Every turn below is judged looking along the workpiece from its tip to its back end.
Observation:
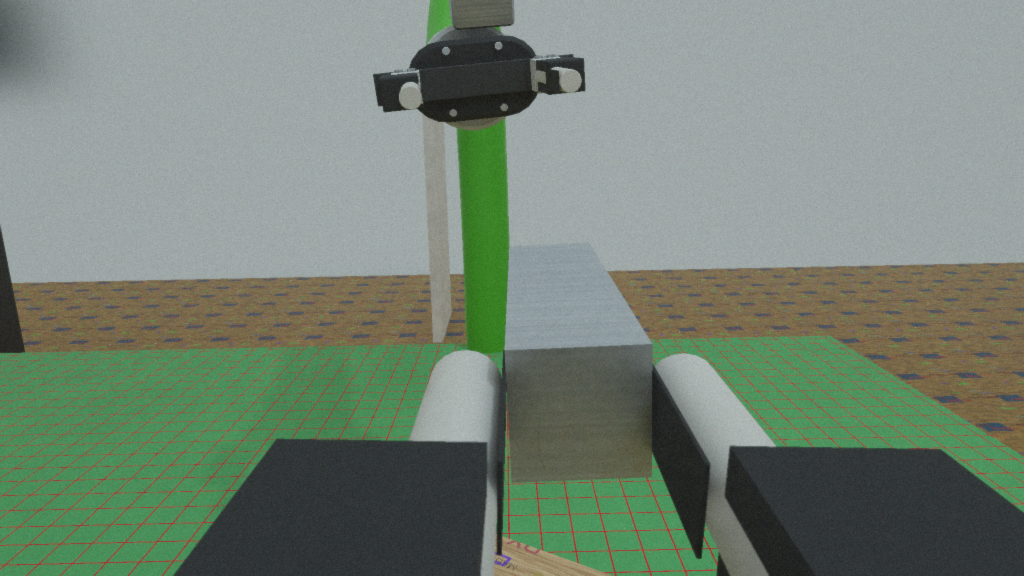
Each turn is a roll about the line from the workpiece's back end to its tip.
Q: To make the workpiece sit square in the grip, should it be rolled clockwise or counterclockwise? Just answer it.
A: Counterclockwise
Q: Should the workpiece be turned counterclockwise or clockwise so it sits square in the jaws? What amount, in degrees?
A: 4 deg counterclockwise
